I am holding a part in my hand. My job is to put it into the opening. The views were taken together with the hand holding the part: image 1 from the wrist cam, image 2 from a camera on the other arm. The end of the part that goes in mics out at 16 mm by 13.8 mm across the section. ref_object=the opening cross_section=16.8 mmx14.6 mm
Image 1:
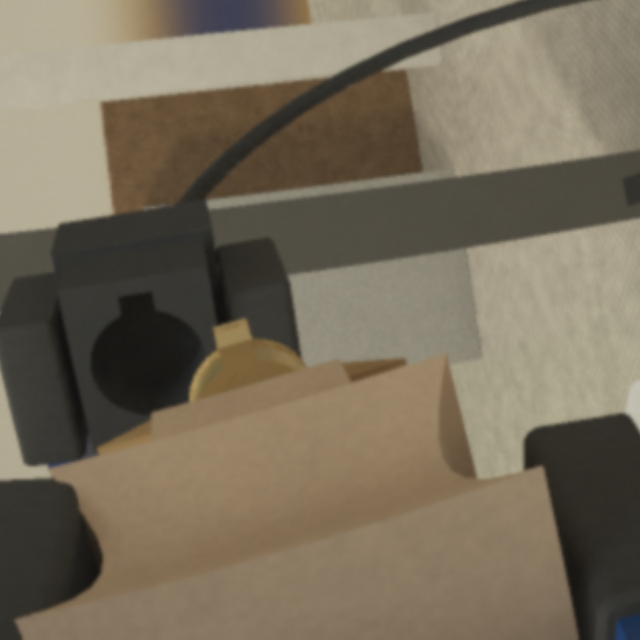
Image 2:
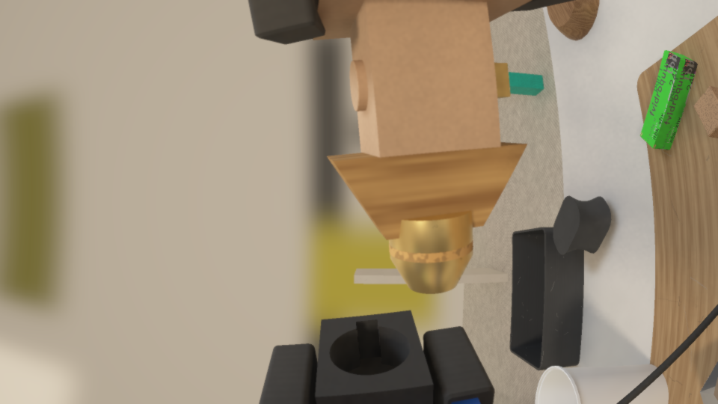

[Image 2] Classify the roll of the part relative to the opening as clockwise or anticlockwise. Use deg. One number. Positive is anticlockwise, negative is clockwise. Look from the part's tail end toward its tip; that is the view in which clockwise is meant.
7
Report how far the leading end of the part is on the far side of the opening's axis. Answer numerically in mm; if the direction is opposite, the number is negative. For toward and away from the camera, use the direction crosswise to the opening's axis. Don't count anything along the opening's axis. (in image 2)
2
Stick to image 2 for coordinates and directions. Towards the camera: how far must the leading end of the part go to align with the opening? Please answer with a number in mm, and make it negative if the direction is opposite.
2
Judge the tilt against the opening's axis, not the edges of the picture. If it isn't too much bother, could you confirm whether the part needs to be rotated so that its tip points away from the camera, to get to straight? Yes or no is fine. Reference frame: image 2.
Yes
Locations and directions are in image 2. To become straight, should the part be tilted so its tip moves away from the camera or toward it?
It should be tilted so its tip moves away from the camera.
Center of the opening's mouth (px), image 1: (148, 363)
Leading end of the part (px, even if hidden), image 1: (248, 381)
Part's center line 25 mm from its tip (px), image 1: (271, 470)
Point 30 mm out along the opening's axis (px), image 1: (149, 484)
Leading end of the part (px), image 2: (432, 283)
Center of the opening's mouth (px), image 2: (369, 348)
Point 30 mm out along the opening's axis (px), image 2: (352, 186)
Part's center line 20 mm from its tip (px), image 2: (426, 165)
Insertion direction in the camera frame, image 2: [0.10, 0.96, 0.28]
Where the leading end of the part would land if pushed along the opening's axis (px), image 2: (433, 338)
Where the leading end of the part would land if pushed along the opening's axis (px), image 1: (240, 342)
